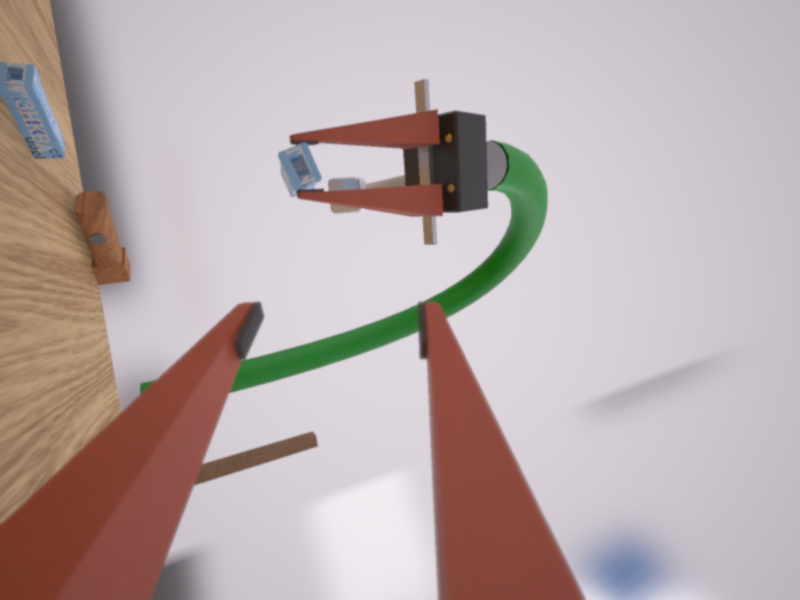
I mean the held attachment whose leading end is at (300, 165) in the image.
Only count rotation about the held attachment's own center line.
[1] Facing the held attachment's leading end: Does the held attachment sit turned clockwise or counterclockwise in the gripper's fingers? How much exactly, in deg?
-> 17.4° counterclockwise
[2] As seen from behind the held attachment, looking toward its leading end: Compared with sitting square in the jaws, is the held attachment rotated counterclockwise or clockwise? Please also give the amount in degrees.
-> 17.4° clockwise
